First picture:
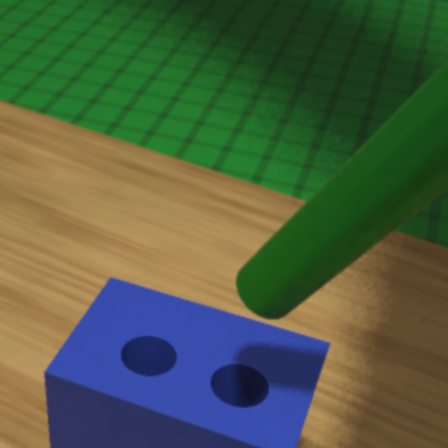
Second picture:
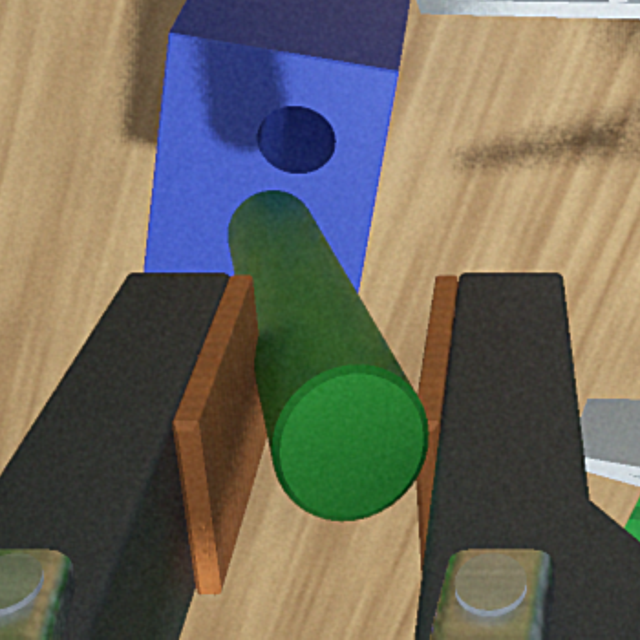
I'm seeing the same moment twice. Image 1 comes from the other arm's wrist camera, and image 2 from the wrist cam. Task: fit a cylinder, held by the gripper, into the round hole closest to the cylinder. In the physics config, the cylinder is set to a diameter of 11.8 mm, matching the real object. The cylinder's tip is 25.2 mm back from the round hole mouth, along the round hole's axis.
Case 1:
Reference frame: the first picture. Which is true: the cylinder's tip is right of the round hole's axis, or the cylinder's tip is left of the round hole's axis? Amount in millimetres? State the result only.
0.0 mm

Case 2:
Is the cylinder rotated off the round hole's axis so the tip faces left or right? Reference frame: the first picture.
left

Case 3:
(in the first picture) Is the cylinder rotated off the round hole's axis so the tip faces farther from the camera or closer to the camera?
farther

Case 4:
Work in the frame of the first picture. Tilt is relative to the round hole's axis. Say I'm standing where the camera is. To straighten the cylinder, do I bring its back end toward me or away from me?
Away
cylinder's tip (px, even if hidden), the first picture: (263, 291)
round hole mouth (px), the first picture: (239, 385)
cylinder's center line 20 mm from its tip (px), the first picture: (334, 228)
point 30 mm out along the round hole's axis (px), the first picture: (268, 269)
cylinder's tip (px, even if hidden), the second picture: (271, 232)
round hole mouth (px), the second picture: (296, 140)
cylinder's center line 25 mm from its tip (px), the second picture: (285, 269)
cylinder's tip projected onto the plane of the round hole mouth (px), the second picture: (297, 140)
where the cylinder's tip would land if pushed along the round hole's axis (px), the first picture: (239, 385)
